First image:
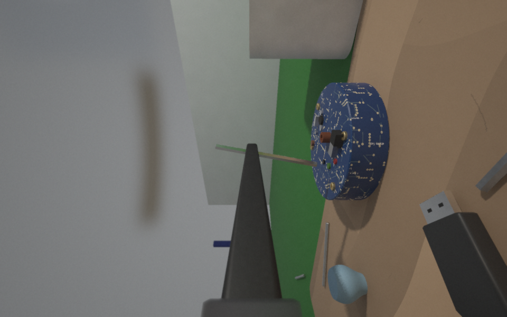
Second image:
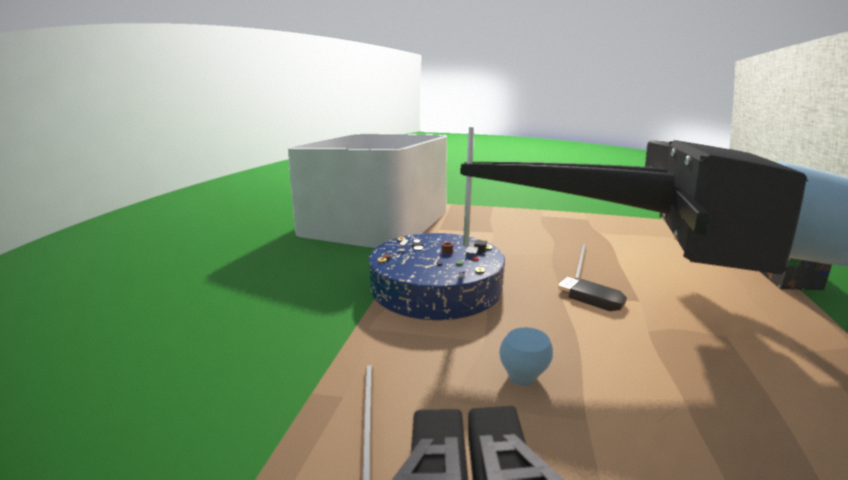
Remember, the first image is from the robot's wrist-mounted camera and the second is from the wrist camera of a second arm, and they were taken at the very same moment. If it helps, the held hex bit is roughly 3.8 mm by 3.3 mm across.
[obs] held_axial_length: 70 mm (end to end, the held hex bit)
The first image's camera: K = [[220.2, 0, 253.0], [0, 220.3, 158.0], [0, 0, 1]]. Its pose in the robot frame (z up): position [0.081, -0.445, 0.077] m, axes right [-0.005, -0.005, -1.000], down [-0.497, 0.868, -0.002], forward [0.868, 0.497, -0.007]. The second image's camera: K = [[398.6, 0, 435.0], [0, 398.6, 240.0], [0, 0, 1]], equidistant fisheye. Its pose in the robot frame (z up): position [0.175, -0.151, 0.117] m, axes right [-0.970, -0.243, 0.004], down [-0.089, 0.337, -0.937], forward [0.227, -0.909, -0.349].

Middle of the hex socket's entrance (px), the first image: (321, 137)
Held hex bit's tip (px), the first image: (316, 164)
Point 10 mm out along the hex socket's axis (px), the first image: (307, 137)
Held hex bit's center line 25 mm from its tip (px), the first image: (281, 158)
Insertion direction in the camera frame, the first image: [1.00, 0.00, 0.01]
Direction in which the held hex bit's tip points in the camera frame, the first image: [0.98, 0.17, 0.09]
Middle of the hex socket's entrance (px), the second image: (447, 243)
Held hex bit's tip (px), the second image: (465, 246)
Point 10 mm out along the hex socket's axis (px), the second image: (447, 228)
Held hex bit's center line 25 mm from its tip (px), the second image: (468, 203)
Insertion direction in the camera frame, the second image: [0.00, 0.94, 0.35]
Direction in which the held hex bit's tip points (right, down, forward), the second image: [-0.04, 0.99, 0.17]
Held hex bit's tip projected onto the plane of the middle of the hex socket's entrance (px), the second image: (465, 254)
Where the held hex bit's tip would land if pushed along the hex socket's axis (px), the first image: (323, 164)
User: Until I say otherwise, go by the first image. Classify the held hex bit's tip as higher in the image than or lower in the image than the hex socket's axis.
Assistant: Lower
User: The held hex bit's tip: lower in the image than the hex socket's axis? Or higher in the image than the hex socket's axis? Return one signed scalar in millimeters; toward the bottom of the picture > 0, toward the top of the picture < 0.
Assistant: 18.9
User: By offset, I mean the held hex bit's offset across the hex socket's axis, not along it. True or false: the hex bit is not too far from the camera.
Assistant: True
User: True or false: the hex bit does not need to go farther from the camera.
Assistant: False
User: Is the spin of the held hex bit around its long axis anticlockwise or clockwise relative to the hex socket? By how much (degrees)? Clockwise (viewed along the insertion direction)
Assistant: Unclear from this view: probably between 45° clockwise and 1° clockwise. I'd look again from closer, or from another side.
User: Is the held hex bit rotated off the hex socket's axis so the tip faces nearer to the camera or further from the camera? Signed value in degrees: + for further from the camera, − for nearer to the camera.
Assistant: 5
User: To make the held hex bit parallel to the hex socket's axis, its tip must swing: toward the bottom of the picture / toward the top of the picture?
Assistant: Up
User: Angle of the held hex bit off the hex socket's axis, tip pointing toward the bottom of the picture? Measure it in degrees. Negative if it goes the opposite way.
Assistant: 10
